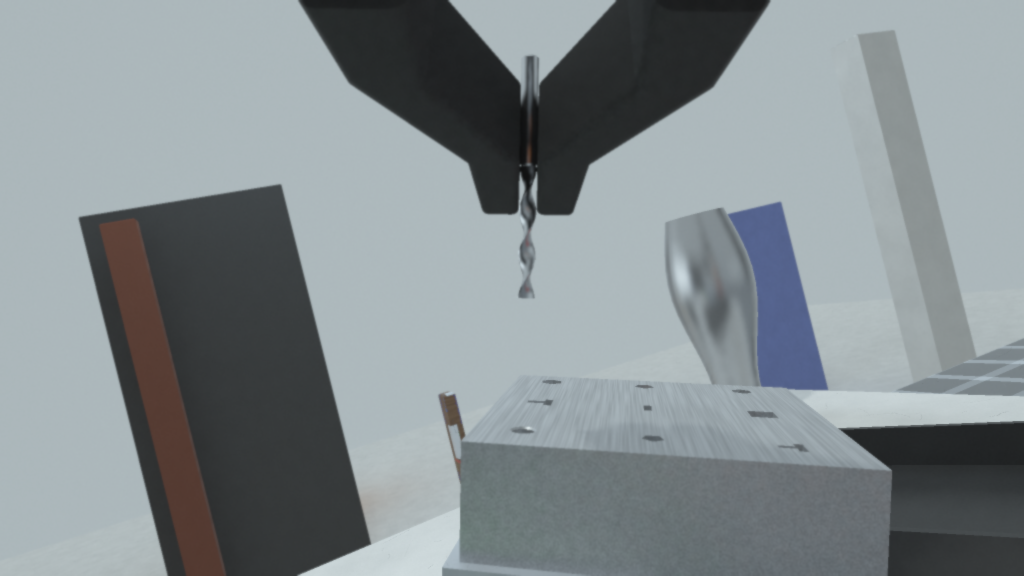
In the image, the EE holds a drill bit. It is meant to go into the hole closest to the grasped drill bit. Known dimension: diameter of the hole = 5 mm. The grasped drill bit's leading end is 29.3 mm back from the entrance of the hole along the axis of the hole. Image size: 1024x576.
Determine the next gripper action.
It's lined up and straight, so push it straight in.
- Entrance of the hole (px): x=523, y=430
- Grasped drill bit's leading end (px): x=526, y=298
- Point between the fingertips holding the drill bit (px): x=528, y=171
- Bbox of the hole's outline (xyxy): [512, 427, 534, 433]
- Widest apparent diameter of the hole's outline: 22 px
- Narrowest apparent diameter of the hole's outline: 6 px
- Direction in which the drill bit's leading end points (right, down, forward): [-0.02, 1.00, 0.05]
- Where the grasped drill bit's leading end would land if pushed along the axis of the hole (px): x=523, y=430
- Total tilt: 0 degrees
